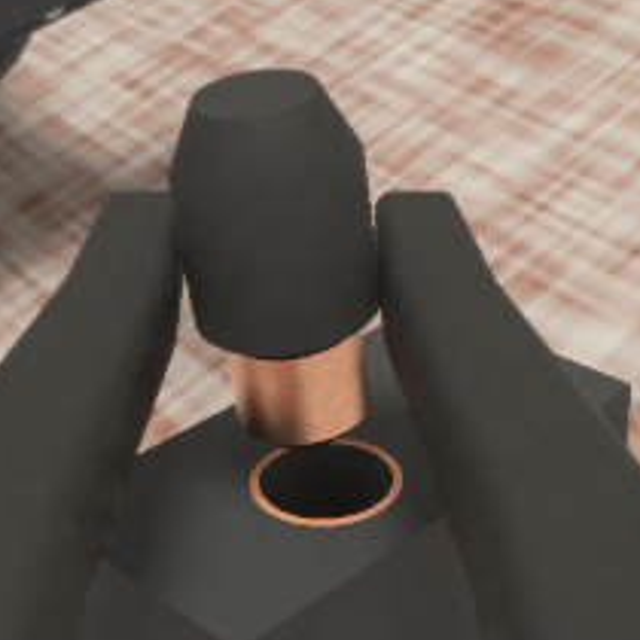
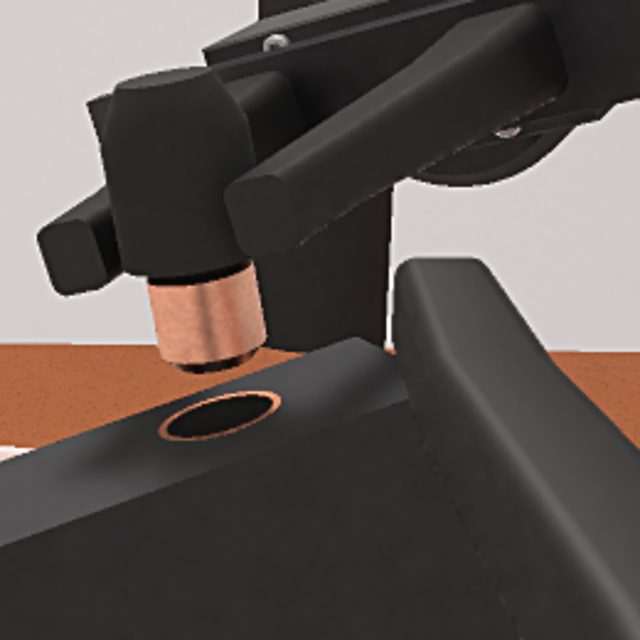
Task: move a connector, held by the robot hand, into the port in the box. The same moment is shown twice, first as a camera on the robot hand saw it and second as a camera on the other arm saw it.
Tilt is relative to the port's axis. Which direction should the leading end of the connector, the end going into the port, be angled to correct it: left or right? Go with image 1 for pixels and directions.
left

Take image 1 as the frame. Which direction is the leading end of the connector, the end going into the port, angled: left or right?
right

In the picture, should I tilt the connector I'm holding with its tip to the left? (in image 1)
Yes

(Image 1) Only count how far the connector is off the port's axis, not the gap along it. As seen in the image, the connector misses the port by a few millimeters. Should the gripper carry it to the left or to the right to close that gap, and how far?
To the right, 1.8 mm

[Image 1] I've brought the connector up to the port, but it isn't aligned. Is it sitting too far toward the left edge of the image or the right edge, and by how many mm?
The left edge, 1.8 mm

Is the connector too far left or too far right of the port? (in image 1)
left
